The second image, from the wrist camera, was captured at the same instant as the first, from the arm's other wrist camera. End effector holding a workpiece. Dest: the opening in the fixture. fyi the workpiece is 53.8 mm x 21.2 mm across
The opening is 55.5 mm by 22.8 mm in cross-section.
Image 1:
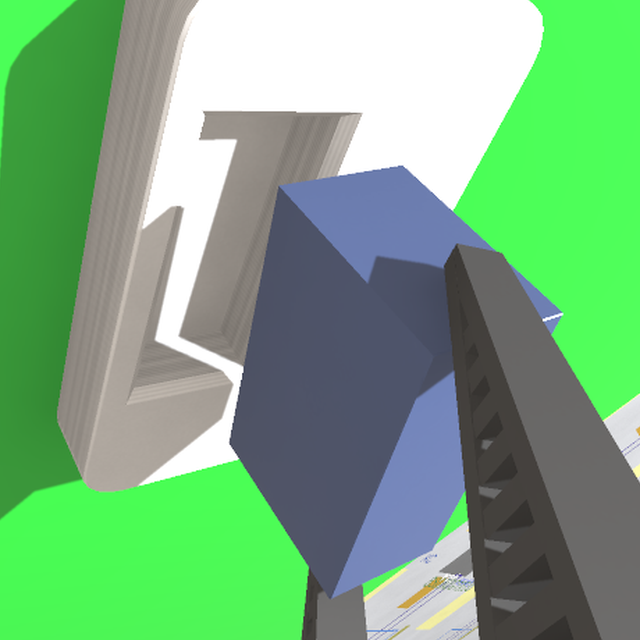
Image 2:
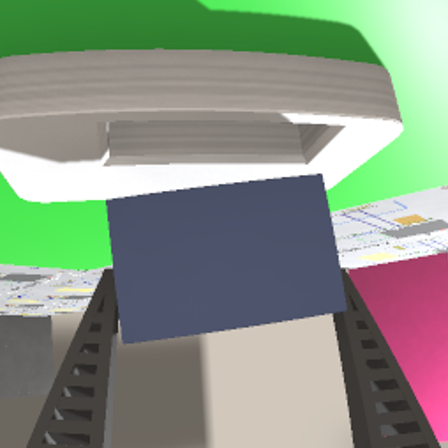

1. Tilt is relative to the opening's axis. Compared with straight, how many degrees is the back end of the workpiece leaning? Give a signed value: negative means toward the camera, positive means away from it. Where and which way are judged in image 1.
-2.8°
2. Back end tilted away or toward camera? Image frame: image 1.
toward
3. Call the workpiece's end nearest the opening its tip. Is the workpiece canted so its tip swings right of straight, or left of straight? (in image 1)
Left
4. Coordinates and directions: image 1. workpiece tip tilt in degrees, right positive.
-3.3
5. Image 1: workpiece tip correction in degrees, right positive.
3.3
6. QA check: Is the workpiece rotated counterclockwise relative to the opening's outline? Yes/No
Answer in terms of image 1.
Yes
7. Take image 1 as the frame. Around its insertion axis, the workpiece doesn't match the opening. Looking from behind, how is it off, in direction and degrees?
Counter-clockwise by 6.2°
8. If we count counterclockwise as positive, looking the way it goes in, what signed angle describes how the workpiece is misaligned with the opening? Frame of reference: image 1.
6.2°
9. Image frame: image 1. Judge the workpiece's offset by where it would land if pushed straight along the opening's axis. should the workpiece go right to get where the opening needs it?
no
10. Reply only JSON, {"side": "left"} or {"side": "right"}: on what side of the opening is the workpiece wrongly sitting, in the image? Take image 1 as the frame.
{"side": "right"}
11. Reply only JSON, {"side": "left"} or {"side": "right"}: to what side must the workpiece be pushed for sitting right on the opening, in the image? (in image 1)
{"side": "left"}
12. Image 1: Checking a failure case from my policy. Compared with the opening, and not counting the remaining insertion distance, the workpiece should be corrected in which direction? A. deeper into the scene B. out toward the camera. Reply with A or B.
B
